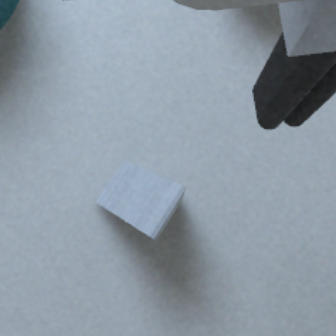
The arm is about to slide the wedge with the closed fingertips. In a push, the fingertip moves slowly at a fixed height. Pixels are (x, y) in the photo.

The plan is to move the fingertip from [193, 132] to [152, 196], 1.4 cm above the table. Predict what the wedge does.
It slides along with almost no turn.
